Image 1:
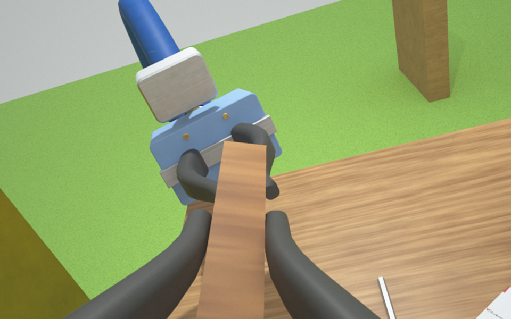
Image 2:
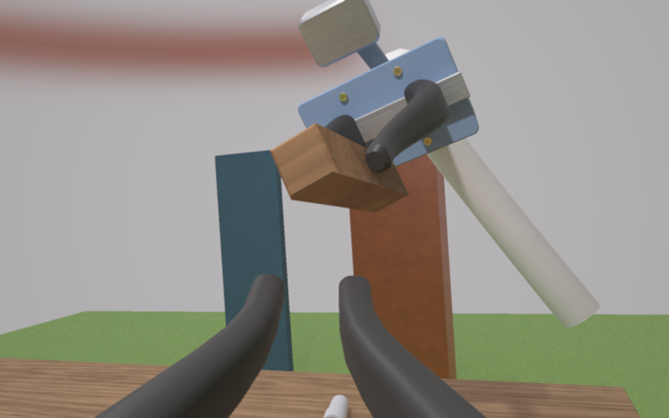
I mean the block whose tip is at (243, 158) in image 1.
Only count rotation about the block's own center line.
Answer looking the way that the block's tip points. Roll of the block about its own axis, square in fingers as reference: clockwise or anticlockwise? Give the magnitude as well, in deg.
6 degrees clockwise

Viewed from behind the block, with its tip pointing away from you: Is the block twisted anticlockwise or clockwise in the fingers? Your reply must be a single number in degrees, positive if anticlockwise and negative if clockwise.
-6
